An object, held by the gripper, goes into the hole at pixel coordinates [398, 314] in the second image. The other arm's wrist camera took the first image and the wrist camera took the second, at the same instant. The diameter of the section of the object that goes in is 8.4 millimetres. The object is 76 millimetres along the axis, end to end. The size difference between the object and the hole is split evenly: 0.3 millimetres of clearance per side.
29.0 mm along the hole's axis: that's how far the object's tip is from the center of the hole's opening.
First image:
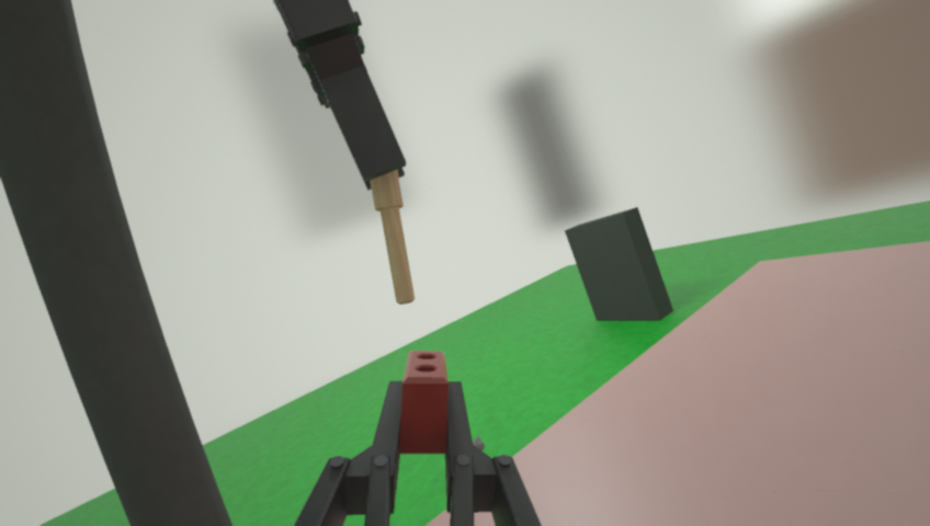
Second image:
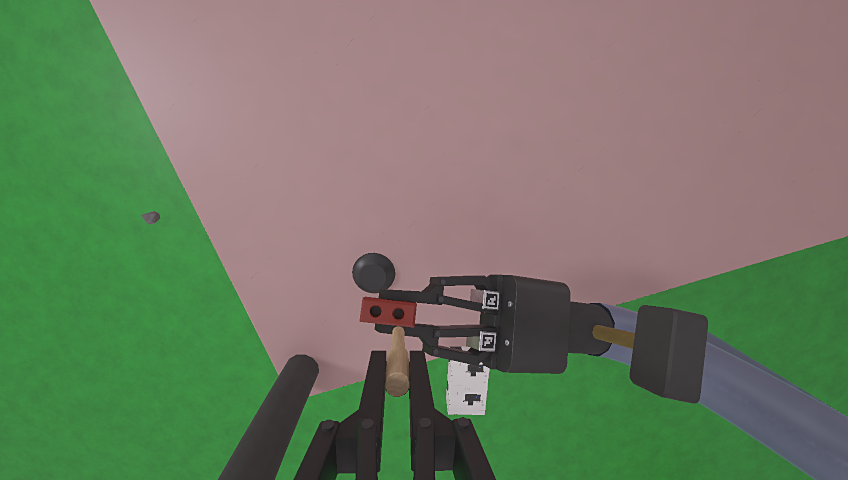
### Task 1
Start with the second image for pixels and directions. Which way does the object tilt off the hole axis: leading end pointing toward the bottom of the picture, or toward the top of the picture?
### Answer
Up

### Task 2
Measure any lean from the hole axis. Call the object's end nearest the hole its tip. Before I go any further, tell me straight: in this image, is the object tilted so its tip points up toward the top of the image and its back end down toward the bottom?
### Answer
Yes

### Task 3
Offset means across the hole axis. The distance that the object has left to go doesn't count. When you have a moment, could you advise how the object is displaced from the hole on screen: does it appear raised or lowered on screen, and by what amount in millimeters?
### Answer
Lowered, 9.8 mm

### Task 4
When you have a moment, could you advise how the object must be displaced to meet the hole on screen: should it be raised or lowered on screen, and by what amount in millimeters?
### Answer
Raised, 9.8 mm

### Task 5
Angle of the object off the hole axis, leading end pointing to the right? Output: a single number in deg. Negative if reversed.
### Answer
+1

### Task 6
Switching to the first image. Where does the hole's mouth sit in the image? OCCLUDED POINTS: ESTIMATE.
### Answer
(425, 368)

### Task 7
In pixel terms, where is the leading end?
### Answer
(406, 303)

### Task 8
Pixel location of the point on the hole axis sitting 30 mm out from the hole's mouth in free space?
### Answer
(428, 301)

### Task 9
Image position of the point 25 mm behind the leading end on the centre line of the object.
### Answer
(396, 247)

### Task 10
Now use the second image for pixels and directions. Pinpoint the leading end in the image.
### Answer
(398, 331)

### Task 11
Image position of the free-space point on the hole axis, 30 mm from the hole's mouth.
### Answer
(399, 317)

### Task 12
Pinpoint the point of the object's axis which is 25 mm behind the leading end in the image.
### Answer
(398, 345)

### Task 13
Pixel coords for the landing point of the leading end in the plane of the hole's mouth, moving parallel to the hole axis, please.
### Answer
(397, 326)

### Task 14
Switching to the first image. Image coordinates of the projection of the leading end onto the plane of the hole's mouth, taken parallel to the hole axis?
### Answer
(403, 368)

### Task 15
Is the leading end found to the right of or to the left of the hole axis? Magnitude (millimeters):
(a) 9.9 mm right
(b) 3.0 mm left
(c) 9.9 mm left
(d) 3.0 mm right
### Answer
c

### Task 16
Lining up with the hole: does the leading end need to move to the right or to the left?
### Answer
Right

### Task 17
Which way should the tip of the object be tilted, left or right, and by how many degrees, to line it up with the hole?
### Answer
Left, 12 degrees

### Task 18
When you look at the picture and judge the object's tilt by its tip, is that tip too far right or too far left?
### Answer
The tip is too far right.
